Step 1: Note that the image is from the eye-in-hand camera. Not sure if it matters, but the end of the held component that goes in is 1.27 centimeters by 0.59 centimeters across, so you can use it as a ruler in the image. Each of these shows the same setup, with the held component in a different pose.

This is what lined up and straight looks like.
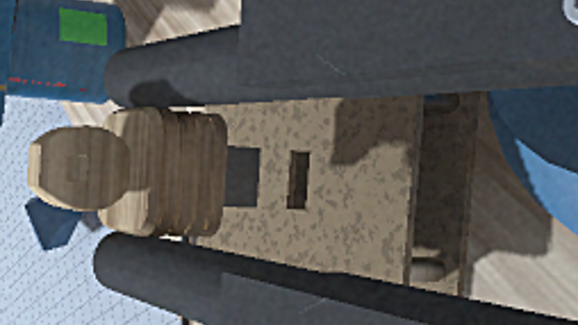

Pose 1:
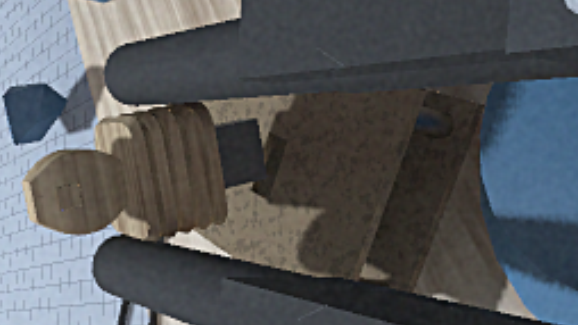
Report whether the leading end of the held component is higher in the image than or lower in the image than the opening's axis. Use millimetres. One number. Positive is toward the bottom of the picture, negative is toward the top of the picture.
-3.3

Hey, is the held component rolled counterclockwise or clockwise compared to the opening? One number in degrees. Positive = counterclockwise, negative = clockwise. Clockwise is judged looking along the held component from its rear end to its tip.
15

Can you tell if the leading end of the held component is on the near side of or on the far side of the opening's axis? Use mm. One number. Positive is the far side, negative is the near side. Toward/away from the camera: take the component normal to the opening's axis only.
2.3

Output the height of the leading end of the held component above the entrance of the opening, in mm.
2.5 mm

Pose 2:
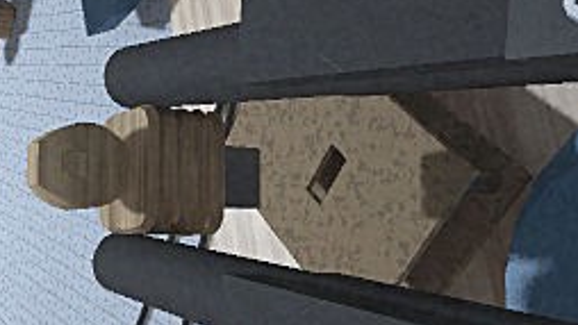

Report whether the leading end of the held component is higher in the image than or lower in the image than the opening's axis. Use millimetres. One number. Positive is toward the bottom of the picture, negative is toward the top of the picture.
2.2

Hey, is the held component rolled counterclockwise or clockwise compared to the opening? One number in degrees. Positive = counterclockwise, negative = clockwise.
41

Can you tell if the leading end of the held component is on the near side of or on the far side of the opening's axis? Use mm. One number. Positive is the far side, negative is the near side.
-2.6

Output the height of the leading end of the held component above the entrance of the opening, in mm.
22.1 mm
